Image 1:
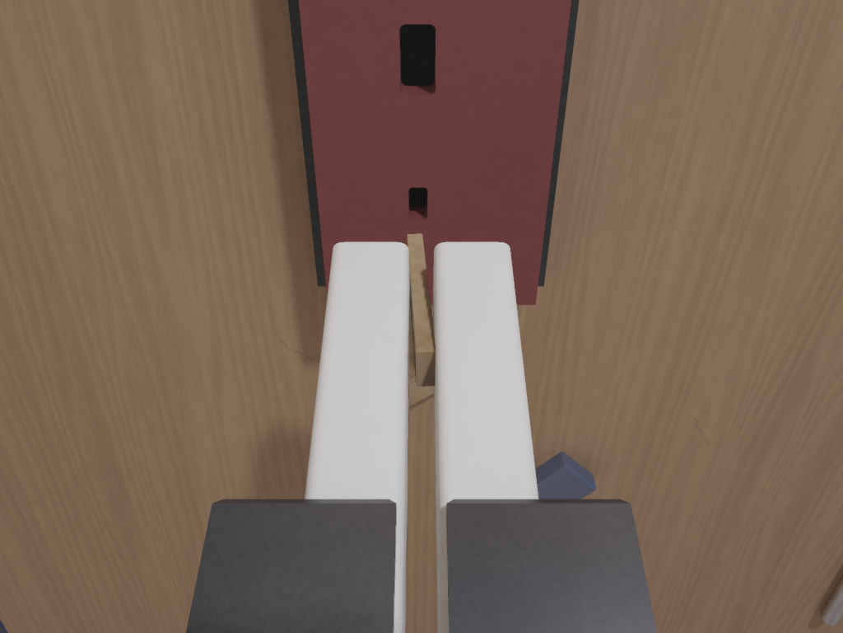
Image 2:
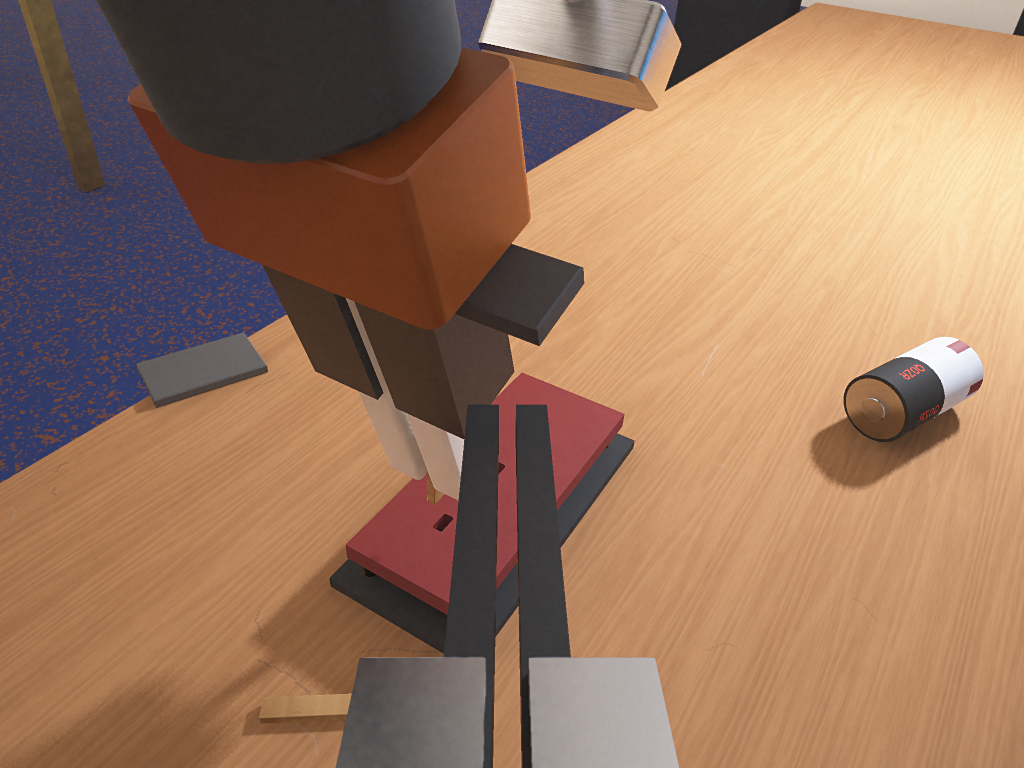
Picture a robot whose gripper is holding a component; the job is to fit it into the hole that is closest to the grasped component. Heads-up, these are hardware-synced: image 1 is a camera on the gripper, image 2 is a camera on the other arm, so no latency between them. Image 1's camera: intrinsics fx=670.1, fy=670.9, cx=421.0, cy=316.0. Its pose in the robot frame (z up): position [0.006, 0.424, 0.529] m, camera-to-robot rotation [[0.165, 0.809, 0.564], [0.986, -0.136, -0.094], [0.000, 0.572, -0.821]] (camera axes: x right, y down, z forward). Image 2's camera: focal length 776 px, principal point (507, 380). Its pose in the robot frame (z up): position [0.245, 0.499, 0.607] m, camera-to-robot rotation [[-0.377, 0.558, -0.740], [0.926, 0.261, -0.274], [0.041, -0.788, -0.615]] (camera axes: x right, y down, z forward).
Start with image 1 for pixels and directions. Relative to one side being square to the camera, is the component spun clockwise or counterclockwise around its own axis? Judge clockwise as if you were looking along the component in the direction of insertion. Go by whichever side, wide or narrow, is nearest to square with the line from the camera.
Clockwise
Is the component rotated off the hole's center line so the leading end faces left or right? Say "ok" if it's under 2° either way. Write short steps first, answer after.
Leading end at (414, 249)
30 mm back along its center line: (422, 332)
If it were straight, that would be at (413, 332)
The difference has a component of 9.1 px right
At about 5.69 px/mm, that's 9.1 / 5.69 = 1.6 mm
Its rear end leans asin(1.6 / 30) = 3° that way, so its leading end points left
=> Left
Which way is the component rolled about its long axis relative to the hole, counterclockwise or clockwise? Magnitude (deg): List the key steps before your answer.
Across its leading end, its midline runs from (406, 249) to (422, 248)
Matched to the hole, that would run from (406, 249) to (422, 248)
So it's rolled about 0°
=> 0°
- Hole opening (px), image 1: (418, 204)
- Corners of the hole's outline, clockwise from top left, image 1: (408, 187), (427, 187), (427, 220), (408, 220)
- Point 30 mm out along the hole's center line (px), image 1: (417, 272)
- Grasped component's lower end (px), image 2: (436, 496)
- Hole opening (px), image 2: (443, 522)
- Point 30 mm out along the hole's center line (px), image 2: (442, 463)
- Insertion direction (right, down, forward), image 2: [-0.04, 0.79, 0.61]
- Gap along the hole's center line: 15.9 mm
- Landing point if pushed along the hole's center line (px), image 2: (437, 526)
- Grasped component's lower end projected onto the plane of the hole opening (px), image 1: (415, 215)
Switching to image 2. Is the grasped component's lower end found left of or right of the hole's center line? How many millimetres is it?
2.2 mm left
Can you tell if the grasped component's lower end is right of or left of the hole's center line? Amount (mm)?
2.2 mm left
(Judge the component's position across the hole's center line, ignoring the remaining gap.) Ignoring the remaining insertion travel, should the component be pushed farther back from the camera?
Yes.
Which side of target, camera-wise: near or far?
Near.
